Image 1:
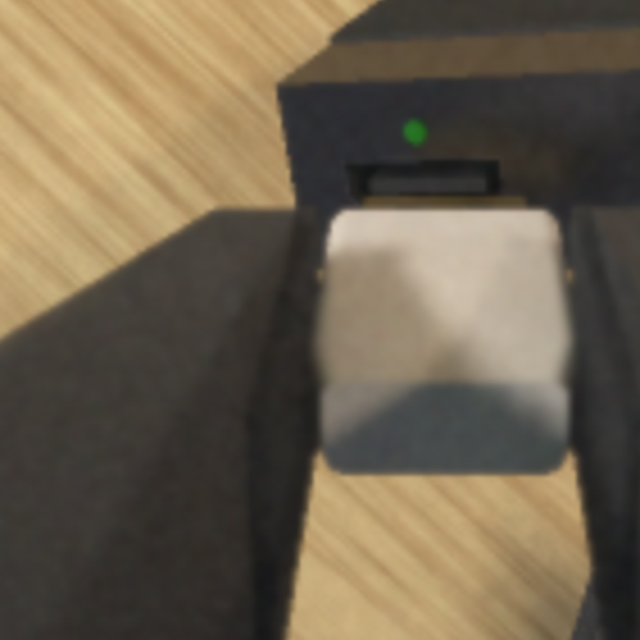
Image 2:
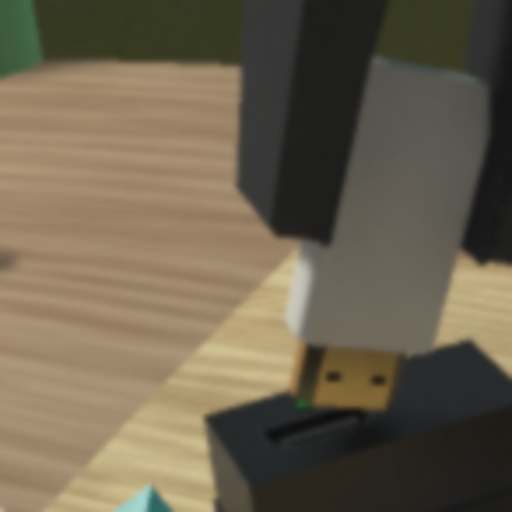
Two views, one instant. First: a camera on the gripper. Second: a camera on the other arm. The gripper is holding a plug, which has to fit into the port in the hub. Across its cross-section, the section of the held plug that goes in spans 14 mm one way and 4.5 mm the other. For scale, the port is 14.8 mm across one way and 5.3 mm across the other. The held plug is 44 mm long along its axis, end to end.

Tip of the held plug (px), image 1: (444, 219)
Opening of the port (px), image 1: (424, 188)
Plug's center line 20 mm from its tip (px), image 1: (444, 298)
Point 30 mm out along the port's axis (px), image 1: (298, 324)
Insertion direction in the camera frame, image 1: [0.31, -0.39, 0.87]
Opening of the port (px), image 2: (320, 425)
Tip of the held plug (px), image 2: (343, 400)
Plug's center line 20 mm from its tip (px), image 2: (377, 257)
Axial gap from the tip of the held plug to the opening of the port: 3.9 mm
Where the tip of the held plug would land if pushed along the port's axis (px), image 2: (345, 425)
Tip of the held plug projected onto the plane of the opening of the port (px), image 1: (457, 204)

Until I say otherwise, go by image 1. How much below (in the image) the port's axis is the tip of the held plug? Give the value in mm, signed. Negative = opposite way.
+1.1

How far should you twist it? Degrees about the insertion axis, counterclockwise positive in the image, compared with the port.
+7

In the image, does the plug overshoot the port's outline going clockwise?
Yes.

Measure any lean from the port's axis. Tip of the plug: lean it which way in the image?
Right

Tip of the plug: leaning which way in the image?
Left

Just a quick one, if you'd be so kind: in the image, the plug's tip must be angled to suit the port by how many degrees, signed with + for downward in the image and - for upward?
-4°
